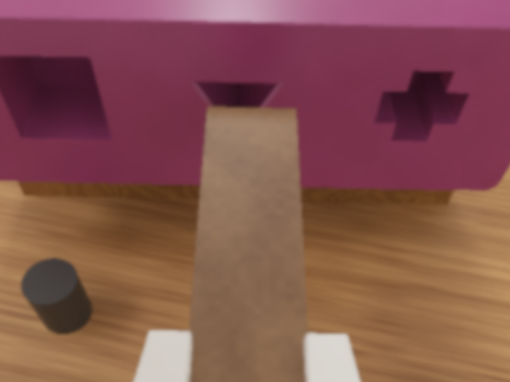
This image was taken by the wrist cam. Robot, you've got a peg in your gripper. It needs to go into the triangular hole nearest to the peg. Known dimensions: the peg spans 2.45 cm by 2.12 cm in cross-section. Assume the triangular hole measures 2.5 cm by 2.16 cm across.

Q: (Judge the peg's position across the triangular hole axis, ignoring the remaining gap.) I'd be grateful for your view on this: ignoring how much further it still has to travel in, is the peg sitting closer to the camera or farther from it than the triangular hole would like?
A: closer

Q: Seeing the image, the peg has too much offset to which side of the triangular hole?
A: The right

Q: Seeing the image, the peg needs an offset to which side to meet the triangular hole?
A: The left

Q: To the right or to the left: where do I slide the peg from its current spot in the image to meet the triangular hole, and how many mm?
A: To the left, 5 mm
